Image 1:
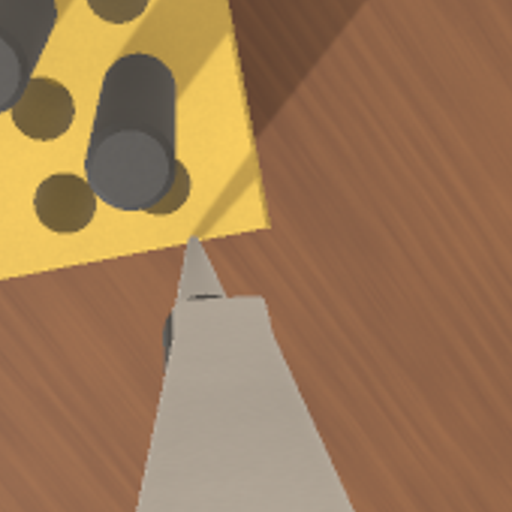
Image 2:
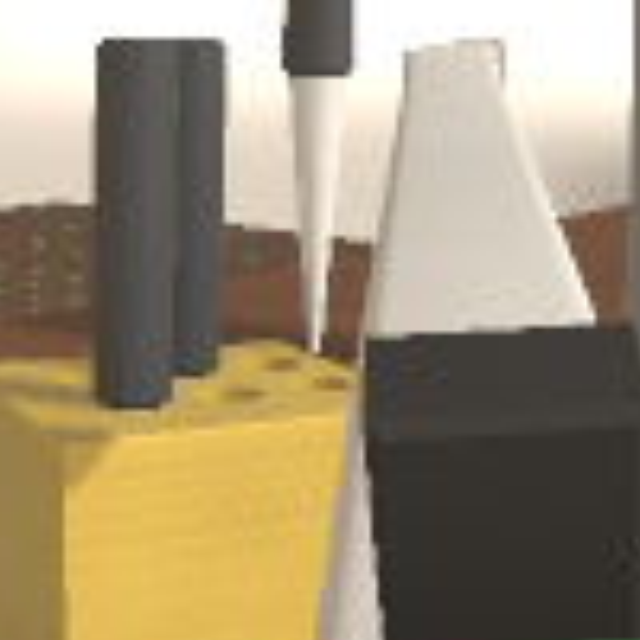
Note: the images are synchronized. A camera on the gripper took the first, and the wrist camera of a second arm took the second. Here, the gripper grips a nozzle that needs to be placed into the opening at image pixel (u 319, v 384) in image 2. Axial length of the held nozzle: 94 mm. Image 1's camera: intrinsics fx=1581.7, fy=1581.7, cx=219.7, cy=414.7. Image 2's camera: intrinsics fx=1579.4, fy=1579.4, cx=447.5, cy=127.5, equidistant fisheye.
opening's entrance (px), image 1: (65, 203)
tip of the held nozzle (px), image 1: (193, 241)
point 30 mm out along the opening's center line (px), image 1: (51, 259)
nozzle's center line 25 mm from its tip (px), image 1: (199, 289)
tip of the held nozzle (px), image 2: (313, 349)
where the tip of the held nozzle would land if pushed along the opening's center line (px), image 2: (313, 354)
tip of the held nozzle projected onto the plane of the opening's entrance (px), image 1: (193, 240)
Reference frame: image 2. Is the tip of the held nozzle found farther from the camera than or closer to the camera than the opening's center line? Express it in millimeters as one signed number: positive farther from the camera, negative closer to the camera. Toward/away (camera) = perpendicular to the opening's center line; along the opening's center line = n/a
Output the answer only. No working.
21.0
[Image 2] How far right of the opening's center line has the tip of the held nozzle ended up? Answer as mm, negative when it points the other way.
-0.9
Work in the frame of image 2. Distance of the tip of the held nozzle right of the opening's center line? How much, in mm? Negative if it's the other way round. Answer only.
-0.9
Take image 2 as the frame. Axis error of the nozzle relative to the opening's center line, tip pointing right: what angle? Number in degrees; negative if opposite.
0.8
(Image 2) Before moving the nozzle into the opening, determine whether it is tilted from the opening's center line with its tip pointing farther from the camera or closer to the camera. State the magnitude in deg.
closer, 1.3°
